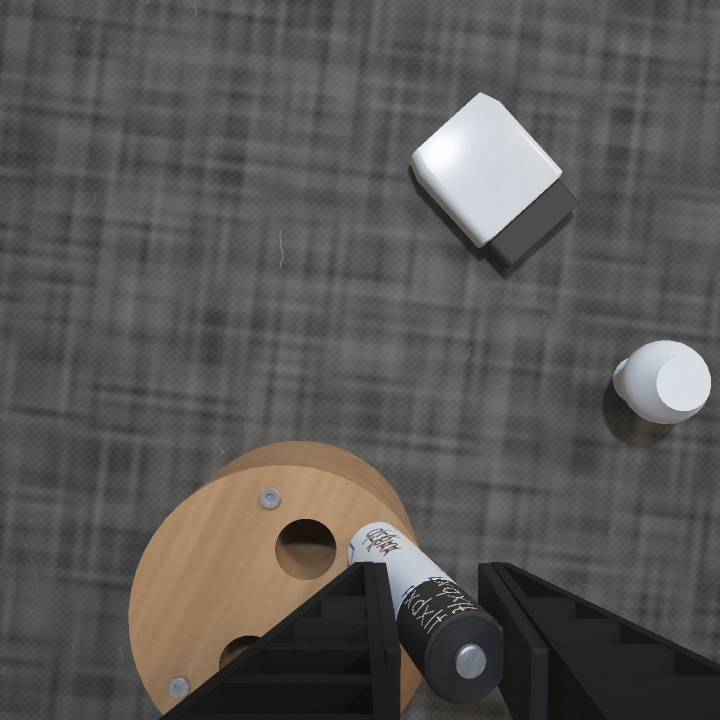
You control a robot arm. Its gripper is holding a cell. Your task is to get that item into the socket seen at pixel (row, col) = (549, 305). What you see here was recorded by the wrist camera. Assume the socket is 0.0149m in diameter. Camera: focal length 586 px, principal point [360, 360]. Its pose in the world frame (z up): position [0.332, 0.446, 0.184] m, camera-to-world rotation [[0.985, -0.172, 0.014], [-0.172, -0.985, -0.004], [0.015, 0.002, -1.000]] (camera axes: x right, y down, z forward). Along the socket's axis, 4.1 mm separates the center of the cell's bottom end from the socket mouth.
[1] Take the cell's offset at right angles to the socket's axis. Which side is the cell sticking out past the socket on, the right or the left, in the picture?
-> right
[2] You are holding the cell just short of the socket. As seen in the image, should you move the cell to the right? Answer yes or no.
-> No
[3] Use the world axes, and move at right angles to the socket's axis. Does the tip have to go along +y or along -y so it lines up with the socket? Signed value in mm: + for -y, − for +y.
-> -2.3
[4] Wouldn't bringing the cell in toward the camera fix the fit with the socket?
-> No
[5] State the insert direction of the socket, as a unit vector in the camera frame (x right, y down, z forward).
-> [-0.01, 0.00, 1.00]
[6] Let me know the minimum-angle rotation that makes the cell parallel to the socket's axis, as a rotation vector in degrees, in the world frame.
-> [-3, -13, 0]
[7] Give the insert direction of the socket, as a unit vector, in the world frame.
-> [0.00, 0.00, -1.00]
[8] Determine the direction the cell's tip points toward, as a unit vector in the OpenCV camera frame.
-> [-0.25, -0.01, 0.97]
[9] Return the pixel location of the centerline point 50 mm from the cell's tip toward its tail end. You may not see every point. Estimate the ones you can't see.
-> [468, 659]
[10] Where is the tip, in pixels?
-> [376, 551]
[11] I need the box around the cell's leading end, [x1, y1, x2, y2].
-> [347, 521, 405, 582]
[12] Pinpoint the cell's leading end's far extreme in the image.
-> [375, 582]
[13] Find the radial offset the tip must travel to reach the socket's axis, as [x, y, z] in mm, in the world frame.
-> [-16.9, 2.3, 0.0]
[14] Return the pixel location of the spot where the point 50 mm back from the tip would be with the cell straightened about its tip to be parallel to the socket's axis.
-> [391, 661]
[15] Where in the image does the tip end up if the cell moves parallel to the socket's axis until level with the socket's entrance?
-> [376, 546]
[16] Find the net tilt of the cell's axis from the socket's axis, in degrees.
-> 14°
